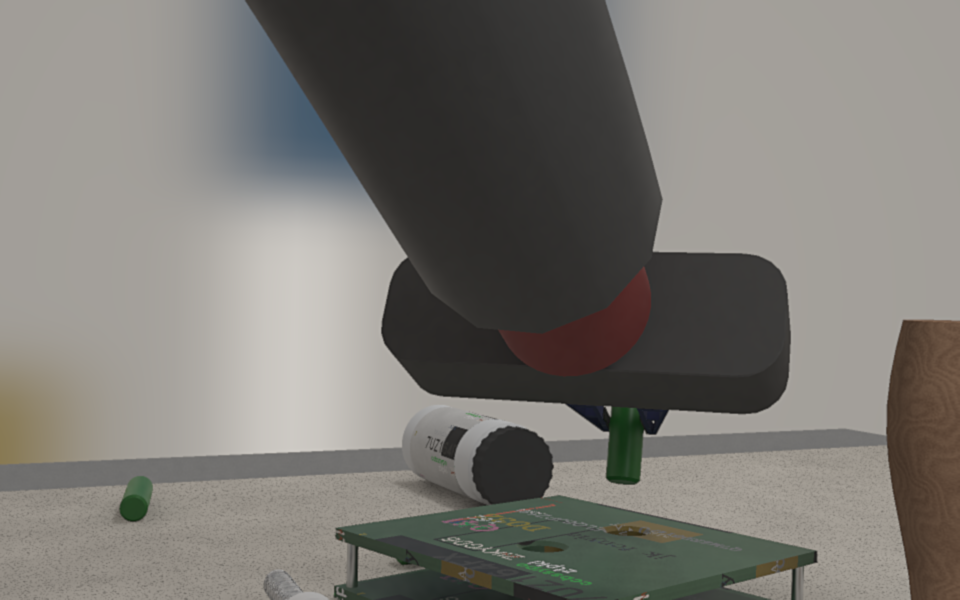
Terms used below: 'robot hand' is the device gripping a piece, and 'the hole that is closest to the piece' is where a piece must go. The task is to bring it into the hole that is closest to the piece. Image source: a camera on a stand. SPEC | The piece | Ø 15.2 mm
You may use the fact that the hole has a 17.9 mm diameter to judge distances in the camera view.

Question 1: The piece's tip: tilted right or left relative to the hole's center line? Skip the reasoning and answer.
Left

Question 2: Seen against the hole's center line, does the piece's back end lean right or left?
Right

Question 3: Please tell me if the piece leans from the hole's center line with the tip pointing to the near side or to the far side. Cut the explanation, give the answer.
Near side

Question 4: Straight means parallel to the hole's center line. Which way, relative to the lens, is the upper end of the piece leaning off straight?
Away from the lens

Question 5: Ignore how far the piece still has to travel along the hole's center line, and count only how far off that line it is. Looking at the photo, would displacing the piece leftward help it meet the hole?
No

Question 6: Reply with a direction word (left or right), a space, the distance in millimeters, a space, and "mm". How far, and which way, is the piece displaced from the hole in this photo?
left 2.4 mm

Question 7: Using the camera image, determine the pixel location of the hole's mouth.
[626, 530]

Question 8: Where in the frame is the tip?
[622, 482]

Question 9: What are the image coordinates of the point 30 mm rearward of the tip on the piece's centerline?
[627, 415]

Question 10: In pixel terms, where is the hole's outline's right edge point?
[647, 531]

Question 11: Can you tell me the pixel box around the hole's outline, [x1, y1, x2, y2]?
[606, 526, 647, 535]

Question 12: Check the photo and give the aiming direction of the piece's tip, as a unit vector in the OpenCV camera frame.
[-0.11, 0.95, -0.29]

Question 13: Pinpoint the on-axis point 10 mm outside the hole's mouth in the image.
[627, 508]

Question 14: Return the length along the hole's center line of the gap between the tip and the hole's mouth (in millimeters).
21.2 mm

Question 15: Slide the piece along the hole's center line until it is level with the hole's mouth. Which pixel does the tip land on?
[621, 530]
